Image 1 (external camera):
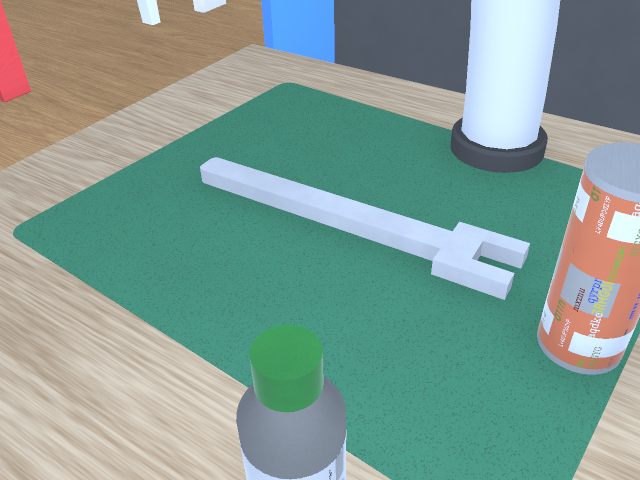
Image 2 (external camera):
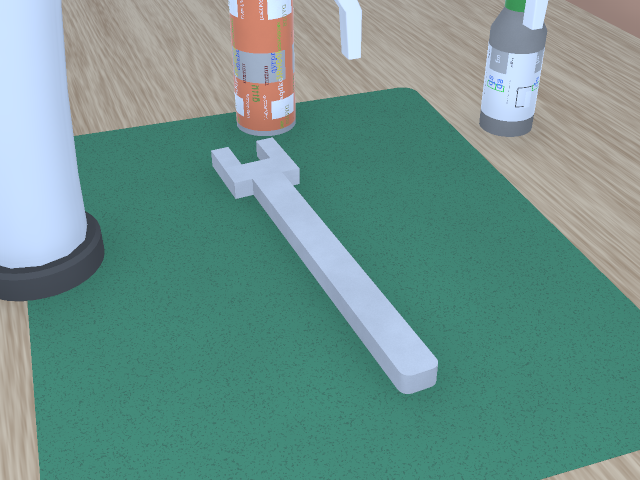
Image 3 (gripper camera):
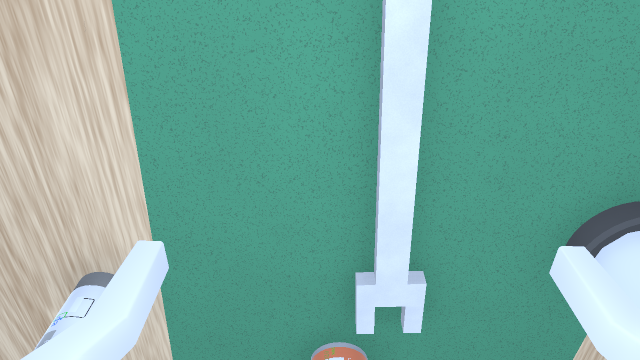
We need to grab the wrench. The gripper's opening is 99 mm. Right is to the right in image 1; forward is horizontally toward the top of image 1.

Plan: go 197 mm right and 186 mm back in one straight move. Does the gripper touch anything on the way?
No
